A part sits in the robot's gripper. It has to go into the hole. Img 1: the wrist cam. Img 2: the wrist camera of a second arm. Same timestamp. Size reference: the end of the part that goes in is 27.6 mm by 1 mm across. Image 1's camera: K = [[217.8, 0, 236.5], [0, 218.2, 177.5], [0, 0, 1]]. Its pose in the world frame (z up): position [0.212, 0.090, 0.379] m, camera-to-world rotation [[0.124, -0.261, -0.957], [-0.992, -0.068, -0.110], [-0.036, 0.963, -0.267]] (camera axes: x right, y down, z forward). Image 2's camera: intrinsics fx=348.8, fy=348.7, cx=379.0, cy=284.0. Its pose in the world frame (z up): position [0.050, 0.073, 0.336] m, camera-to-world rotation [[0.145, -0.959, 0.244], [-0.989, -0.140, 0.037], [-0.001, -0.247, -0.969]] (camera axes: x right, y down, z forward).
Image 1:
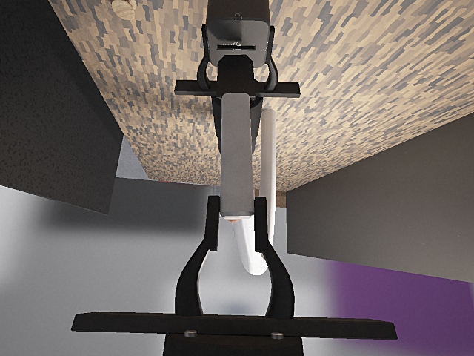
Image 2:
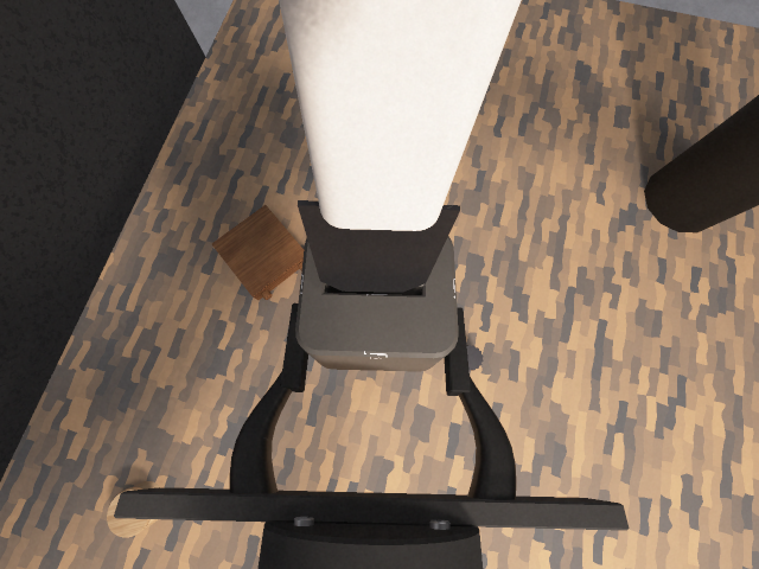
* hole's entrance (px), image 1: x=235, y=47
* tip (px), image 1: x=235, y=55
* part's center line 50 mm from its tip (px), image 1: x=235, y=105
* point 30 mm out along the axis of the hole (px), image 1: x=234, y=76
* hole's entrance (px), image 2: x=373, y=288
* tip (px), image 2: x=372, y=291
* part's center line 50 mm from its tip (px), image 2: x=382, y=176
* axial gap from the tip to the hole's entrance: 4.9 mm
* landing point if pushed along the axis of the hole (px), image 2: x=372, y=296
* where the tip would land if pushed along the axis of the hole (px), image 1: x=235, y=50
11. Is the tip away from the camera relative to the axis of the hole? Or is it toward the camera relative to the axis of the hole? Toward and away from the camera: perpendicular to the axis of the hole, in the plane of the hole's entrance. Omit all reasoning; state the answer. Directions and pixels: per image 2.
toward
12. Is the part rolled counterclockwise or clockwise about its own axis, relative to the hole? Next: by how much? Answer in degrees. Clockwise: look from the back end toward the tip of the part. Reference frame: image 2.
counterclockwise, 1°
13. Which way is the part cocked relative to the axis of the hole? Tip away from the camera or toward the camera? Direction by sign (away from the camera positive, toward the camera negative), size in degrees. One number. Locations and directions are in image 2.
-1
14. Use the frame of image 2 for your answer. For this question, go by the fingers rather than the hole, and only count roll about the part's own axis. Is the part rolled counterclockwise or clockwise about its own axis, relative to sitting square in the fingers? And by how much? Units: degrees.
counterclockwise, 1°
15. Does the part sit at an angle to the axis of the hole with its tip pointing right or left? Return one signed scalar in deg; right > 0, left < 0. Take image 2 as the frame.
-2
